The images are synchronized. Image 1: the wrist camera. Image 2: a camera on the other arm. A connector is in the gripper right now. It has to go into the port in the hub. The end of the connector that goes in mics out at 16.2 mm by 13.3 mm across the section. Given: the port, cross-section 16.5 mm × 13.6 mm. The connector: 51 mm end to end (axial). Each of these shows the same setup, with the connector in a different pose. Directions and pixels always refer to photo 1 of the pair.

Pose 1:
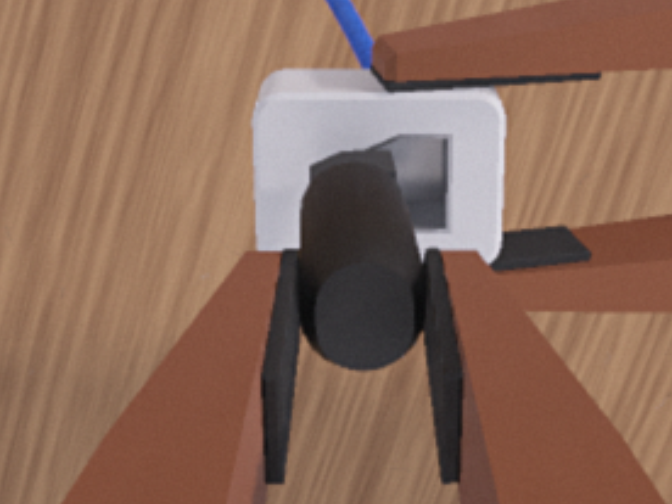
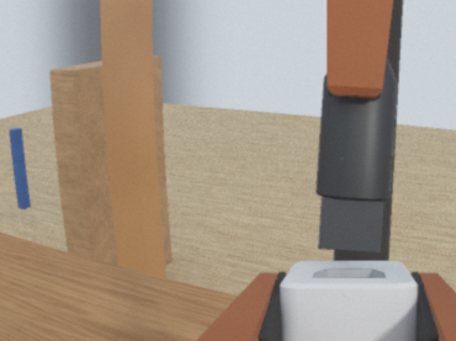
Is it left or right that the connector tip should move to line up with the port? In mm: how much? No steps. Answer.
9.6 mm right

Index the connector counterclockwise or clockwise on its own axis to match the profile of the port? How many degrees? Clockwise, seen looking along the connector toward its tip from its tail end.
0°

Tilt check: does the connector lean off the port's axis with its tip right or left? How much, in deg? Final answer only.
3° left

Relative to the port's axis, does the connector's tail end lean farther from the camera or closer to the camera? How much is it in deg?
4° closer

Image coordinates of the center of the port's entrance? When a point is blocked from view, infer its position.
(407, 184)

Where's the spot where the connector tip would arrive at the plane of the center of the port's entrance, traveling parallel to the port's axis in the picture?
(350, 185)

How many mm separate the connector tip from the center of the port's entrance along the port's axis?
5.7 mm

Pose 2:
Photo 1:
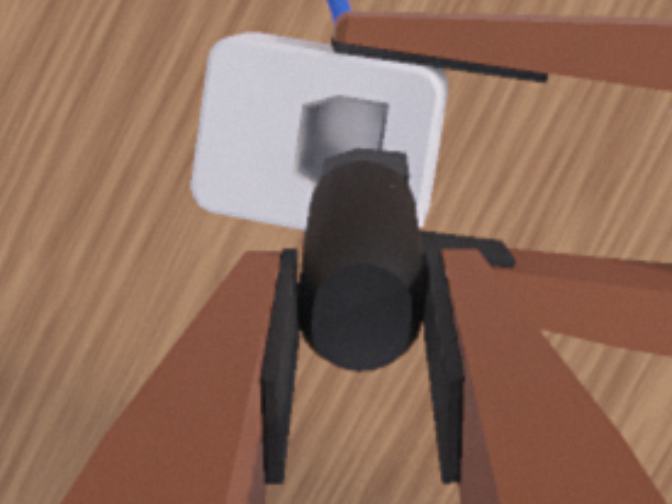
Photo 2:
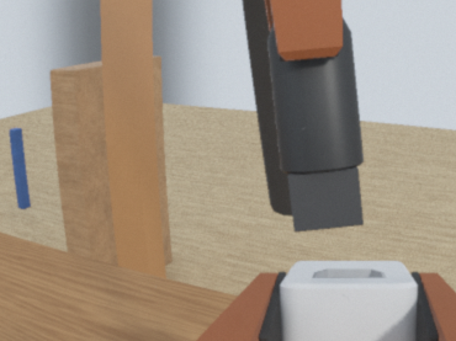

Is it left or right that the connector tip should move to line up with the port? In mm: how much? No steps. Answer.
5.8 mm left

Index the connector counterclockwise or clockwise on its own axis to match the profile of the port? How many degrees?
3° clockwise

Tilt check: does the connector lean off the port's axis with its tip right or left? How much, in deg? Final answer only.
8° left

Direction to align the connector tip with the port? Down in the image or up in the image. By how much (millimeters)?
6.0 mm up

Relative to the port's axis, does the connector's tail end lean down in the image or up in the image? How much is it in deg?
7° down

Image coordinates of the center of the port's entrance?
(339, 146)

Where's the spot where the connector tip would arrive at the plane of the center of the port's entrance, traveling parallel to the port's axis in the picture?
(372, 180)

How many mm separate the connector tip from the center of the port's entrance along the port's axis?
13.5 mm
